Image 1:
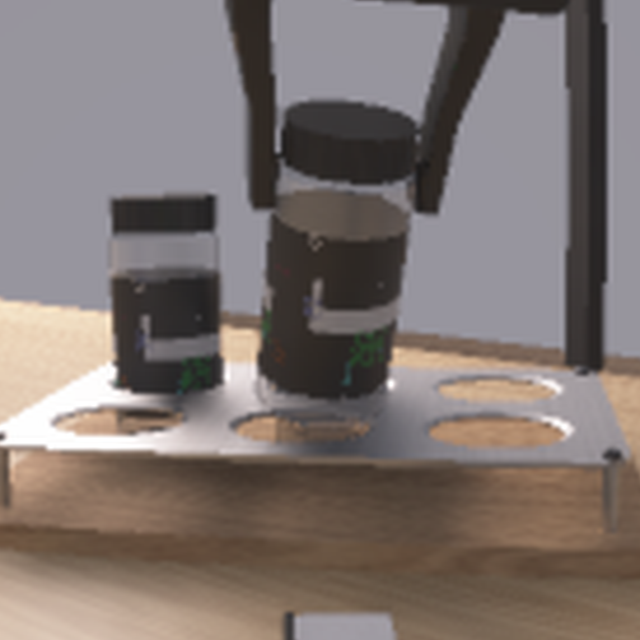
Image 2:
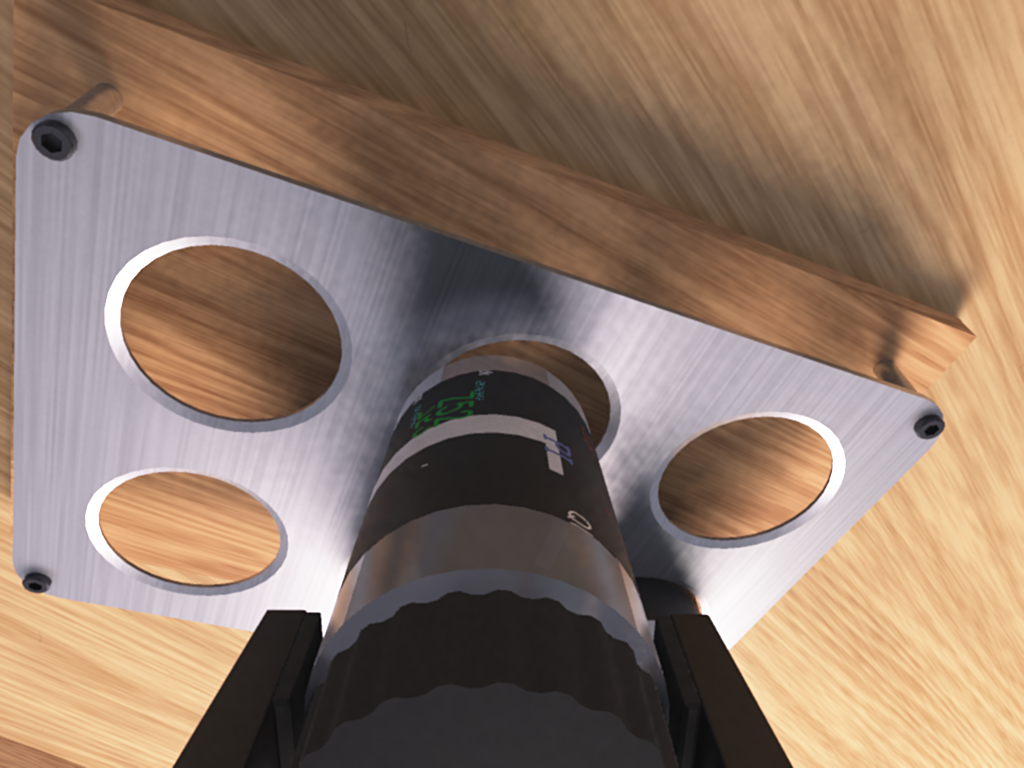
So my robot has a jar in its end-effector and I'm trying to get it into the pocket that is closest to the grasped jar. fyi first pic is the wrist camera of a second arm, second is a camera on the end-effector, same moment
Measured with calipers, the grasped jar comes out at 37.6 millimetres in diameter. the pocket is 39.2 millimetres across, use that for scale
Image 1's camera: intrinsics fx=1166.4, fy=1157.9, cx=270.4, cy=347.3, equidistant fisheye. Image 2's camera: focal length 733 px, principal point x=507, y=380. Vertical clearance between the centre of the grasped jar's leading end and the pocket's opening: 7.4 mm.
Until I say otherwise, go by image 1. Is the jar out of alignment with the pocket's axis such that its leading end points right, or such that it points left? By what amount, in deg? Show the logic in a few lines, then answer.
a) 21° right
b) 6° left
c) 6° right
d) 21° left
Leading end at x=319, y=399
50 mm back along its center line: x=337, y=240
If it were straight, that would be at x=317, y=226
The difference has a component of 19.4 px right
At about 3.63 px/mm, that's 19.4 / 3.63 = 5.3 mm
Its rear end leans asin(5.3 / 50) = 6° that way, so its leading end points left
=> b

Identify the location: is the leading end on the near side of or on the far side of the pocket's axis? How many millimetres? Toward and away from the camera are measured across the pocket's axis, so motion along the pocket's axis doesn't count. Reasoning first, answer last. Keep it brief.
Image 1: leading end at x=319, y=399, pocket at x=302, y=424
Image 2: leading end at x=492, y=444, pocket at x=515, y=422
Let g be the gap along the axis, d the offset away from image 1's camera, and s the offset to the right in image 1
s ≈ 5.0 mm
In image 1 it looks 7.2 mm out along the axis: 0.97 g + 0.24 d = 7.2
In image 2 it looks 4.0 mm out along the axis: 0.66 g + 0.72 d - 0.22 s = 4.0
Solving: g = 7.3 mm, d = 0.4 mm
=> Far side, 0.4 mm

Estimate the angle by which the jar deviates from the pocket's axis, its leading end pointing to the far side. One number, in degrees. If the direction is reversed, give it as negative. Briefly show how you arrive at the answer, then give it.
If it were straight, the jar would be seen about 77° from end-on
It's seen about 60° from end-on
Its rear end leans 77 - 60 = 17° to the near side, so its leading end points to the far side
=> 17
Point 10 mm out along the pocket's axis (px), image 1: x=302, y=390
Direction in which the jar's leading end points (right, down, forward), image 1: [-0.08, 0.88, 0.47]
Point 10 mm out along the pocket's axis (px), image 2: x=518, y=456
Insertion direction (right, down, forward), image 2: [-0.05, -0.61, 0.79]
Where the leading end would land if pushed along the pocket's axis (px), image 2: x=490, y=420
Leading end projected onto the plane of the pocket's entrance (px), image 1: x=319, y=423

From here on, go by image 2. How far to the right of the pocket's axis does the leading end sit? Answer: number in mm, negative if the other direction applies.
-4.9

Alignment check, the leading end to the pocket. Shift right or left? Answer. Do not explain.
Right
